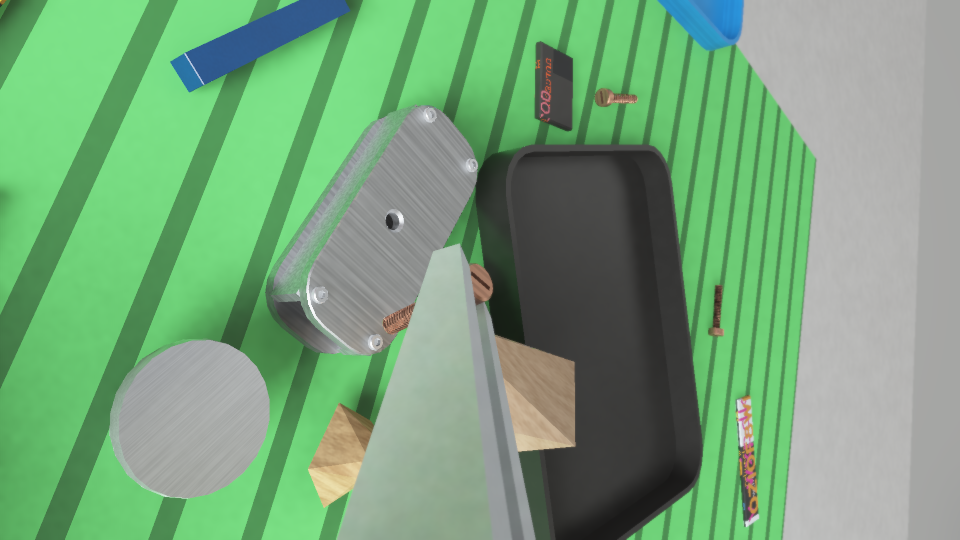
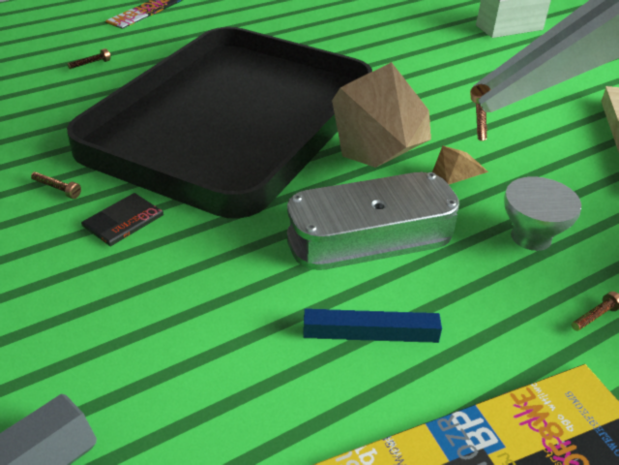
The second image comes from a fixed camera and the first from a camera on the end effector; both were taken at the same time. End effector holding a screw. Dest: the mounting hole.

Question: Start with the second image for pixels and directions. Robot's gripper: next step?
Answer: Swing the screw's back end 11° right and 15° to the far side, pivoting on its tip. Move the screw 37 mm left and 14 mm to the near side. Then push it straight in.

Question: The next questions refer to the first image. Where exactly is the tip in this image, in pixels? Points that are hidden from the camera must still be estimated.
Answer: (389, 325)

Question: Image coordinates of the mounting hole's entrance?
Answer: (394, 220)

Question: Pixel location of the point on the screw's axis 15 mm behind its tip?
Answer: (440, 300)

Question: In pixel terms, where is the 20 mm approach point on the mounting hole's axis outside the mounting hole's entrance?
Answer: (446, 212)

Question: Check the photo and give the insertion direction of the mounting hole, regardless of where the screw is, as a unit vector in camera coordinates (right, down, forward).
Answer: [-0.72, 0.06, 0.69]

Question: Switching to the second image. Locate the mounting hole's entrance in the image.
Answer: (379, 204)

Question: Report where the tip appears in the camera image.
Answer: (482, 137)

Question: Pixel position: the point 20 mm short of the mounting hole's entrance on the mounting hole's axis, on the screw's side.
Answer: (383, 166)

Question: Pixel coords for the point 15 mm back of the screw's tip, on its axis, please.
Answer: (481, 110)

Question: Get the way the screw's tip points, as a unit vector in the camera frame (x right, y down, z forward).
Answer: [0.22, 0.59, 0.78]

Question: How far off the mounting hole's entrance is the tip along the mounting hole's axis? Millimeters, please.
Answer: 32 mm

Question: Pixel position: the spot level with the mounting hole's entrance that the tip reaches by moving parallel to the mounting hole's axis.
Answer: (468, 199)

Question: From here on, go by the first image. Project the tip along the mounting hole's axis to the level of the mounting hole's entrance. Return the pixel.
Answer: (303, 326)

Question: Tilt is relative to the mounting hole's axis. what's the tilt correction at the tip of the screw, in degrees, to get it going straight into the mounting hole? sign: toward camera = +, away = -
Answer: -7°

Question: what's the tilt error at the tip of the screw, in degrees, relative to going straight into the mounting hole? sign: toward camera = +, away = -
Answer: +7°
